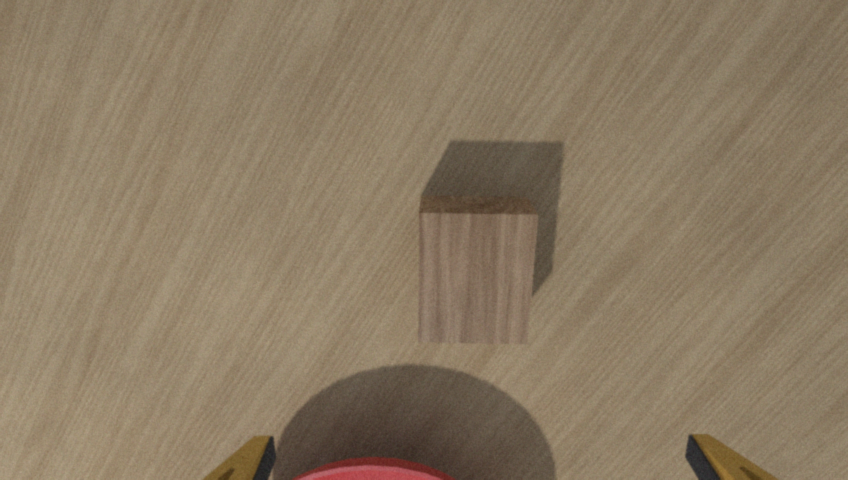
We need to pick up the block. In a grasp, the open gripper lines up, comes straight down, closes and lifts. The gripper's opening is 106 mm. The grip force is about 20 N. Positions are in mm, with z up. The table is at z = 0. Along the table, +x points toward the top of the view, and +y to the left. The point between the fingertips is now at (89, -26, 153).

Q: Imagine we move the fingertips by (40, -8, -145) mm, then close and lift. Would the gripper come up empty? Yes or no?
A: Yes
